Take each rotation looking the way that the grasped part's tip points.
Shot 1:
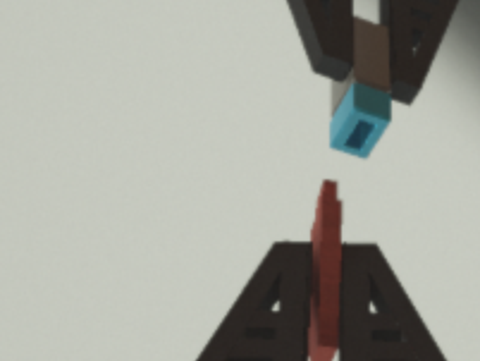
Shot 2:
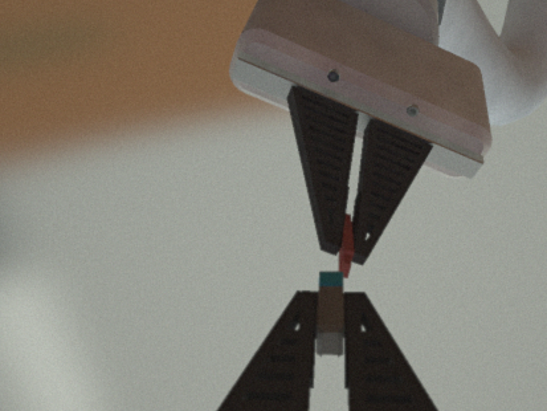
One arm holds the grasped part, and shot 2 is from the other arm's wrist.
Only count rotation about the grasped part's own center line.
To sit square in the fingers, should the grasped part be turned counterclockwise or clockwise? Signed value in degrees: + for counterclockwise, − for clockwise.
11.3

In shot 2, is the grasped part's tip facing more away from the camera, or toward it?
Toward
